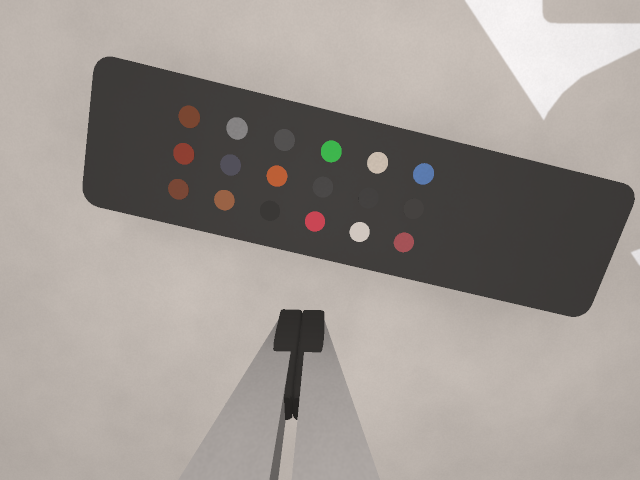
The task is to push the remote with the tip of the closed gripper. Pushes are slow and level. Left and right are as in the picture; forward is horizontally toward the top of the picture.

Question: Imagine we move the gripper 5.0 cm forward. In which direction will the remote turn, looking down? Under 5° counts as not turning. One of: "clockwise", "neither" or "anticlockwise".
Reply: clockwise
